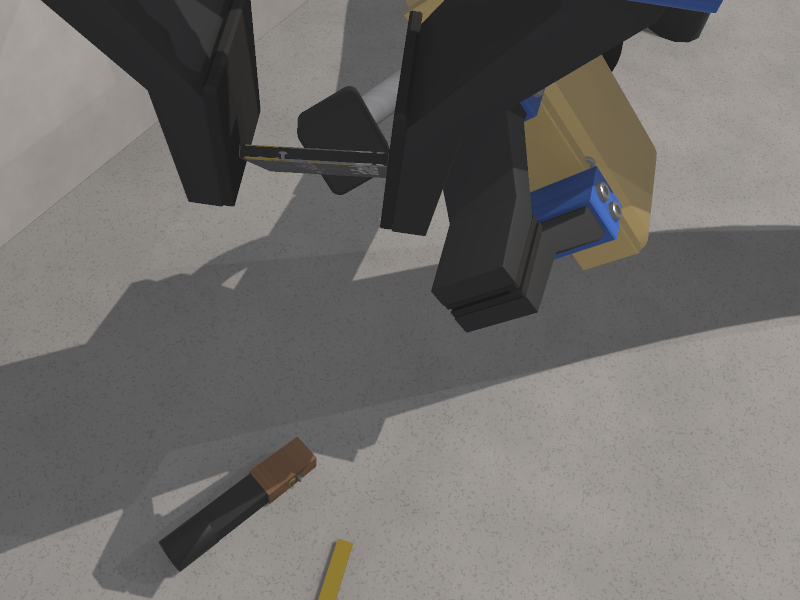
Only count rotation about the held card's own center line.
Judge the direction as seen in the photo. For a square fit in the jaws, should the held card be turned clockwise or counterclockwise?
Clockwise

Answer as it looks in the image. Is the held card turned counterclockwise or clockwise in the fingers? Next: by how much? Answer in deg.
Counterclockwise, 5 degrees

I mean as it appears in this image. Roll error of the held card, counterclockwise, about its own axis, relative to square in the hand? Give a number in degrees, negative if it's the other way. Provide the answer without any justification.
5

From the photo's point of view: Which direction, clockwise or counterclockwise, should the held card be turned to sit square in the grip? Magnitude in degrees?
Clockwise, 5 degrees
